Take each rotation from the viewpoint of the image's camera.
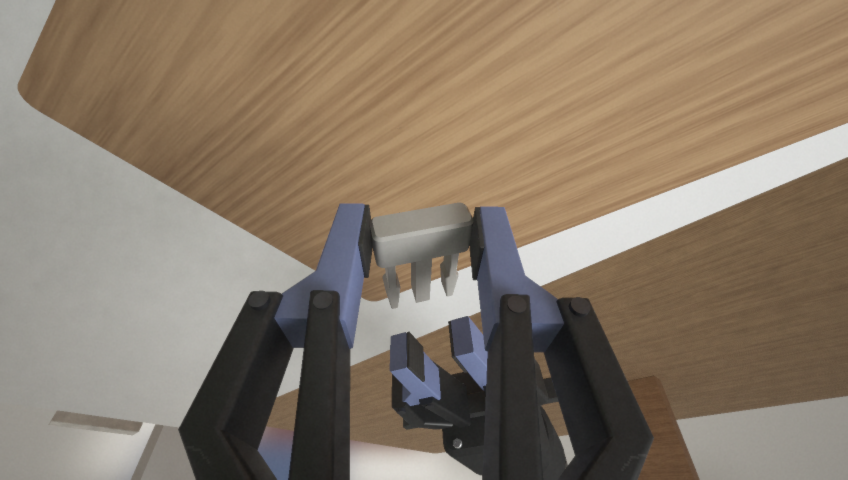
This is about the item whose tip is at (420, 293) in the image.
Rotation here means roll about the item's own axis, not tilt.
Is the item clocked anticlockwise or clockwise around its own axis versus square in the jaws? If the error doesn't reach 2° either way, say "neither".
anticlockwise

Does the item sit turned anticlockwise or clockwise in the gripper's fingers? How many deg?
anticlockwise, 16°
